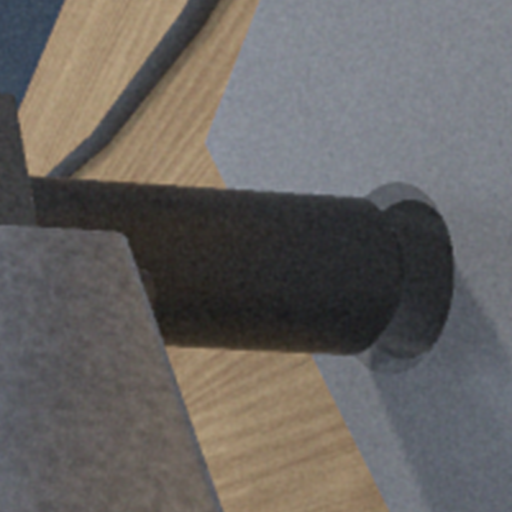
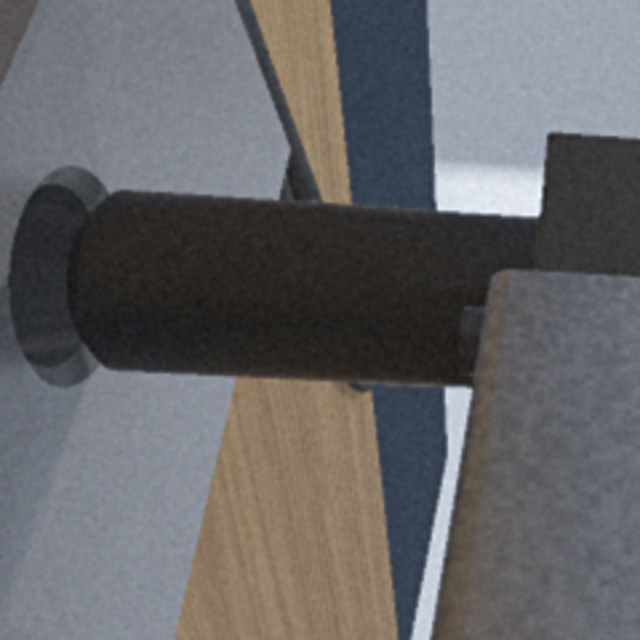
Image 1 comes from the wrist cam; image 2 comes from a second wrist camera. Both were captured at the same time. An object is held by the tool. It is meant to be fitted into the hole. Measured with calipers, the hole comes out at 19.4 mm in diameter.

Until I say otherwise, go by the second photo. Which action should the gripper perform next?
It's lined up and straight, so slide it straight in.
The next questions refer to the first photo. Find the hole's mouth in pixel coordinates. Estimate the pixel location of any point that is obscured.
[387, 278]
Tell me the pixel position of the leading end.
[363, 277]
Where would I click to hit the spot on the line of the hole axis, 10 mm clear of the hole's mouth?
[308, 273]
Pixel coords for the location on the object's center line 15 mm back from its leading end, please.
[243, 270]
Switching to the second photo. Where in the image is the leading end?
[104, 279]
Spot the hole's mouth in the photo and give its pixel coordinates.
[74, 277]
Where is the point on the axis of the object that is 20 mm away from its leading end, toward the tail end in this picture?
[299, 290]
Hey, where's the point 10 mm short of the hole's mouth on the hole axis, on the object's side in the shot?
[172, 282]
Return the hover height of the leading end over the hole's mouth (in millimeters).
3
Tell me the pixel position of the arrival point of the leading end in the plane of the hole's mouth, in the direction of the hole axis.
[74, 277]
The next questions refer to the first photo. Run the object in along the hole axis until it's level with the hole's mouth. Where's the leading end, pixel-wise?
[387, 278]
